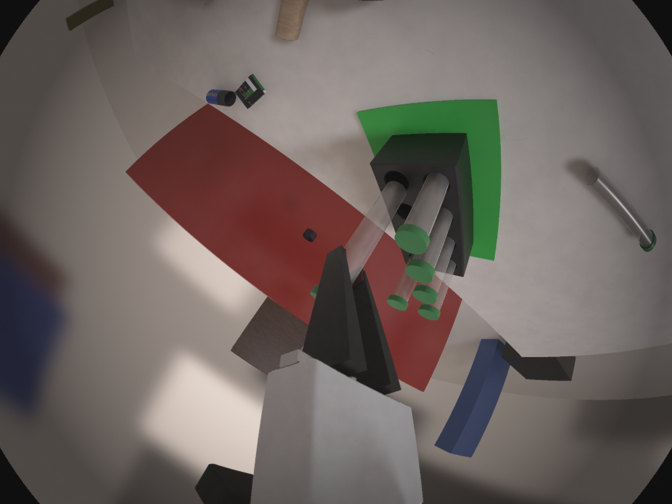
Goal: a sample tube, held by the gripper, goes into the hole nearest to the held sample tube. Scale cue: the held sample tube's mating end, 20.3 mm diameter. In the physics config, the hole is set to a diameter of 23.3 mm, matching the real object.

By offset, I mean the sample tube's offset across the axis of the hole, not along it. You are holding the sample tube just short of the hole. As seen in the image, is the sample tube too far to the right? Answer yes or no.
Yes
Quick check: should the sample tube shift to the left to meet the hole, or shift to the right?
It should shift to the left.
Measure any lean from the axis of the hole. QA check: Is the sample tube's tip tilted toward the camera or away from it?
The tip is tilted 2° toward the camera.
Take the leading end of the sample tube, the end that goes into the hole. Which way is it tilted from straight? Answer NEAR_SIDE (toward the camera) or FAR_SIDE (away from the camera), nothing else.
NEAR_SIDE
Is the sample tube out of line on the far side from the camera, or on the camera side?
On the far side from the camera, 4 mm.
